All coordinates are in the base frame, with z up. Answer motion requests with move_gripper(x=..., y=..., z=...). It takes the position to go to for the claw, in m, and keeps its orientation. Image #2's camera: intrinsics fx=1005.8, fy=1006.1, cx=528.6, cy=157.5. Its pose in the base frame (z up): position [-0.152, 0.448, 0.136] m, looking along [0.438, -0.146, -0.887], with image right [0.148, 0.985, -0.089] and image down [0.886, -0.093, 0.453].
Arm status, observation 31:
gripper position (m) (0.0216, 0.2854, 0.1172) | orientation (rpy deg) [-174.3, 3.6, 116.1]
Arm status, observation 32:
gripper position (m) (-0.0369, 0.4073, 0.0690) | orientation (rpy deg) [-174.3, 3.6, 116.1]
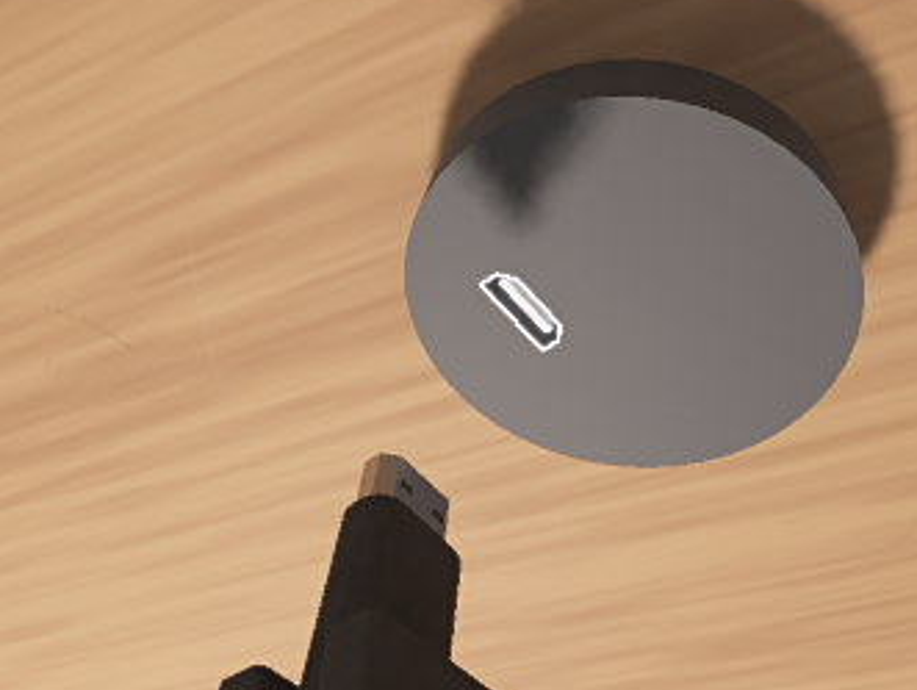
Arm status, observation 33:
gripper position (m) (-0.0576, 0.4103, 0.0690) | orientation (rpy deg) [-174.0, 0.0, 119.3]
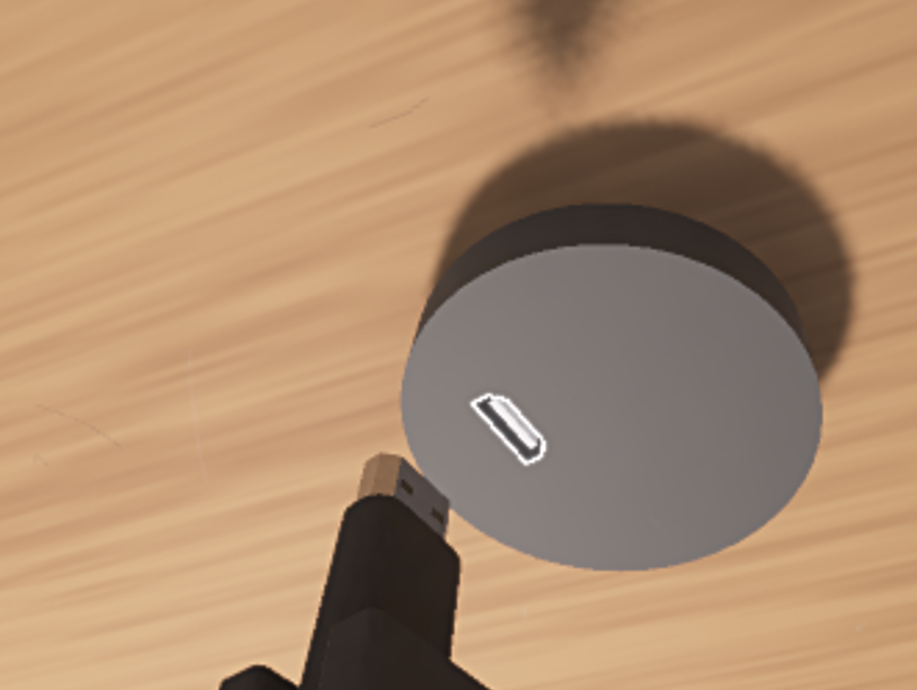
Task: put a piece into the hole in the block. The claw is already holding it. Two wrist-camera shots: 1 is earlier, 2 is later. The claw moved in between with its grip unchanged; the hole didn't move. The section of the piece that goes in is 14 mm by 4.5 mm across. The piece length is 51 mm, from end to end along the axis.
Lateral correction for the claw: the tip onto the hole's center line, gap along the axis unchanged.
move_gripper(x=-0.0438, y=0.4189, z=0.0690)
